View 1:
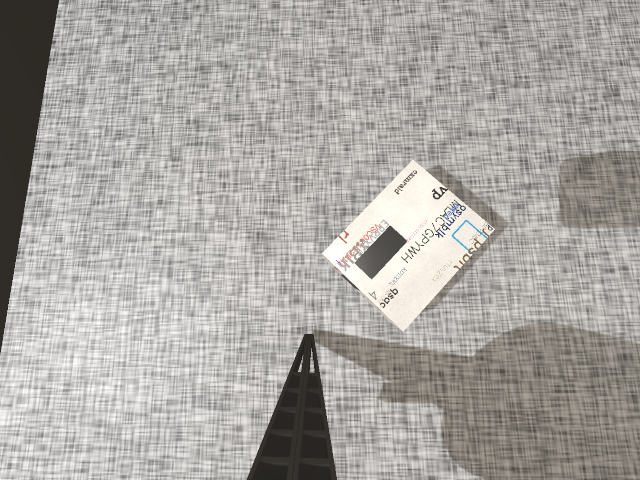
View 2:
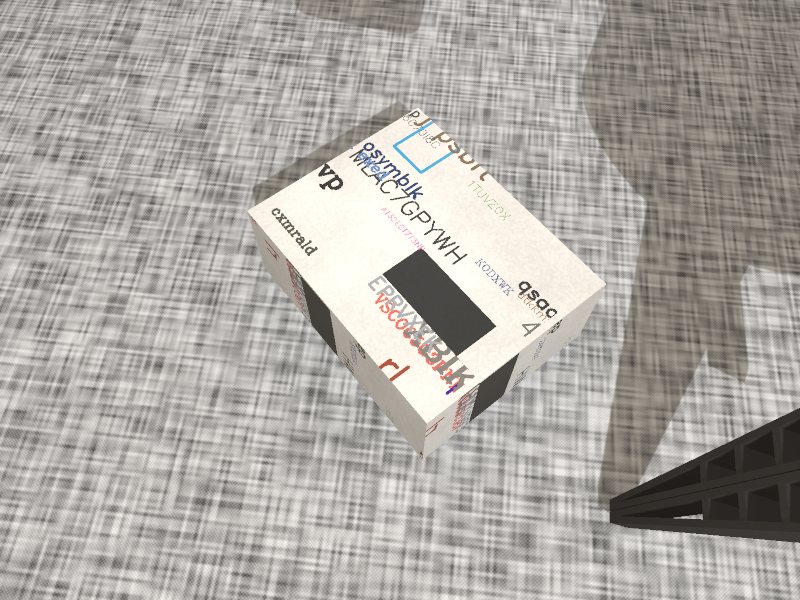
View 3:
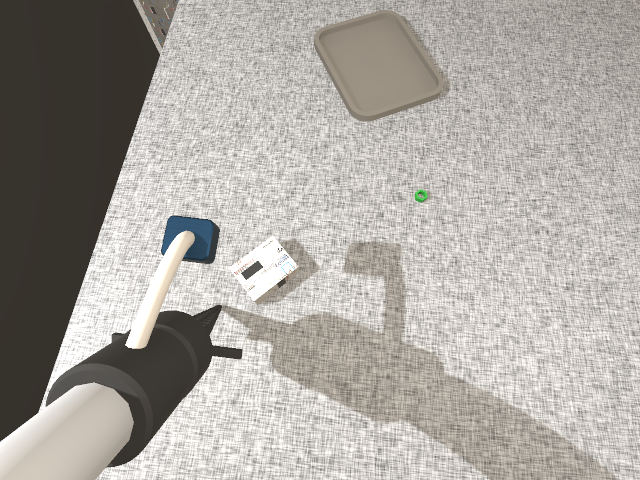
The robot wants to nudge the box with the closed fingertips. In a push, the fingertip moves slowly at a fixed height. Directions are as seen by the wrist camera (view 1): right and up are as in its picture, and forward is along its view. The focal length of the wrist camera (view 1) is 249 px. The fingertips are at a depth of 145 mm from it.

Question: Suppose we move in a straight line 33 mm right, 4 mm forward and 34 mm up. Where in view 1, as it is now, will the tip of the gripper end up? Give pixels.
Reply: (364, 279)

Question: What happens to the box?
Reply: It slides along with almost no turn.

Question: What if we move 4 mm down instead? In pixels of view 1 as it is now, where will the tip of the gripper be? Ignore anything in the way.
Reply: (309, 344)
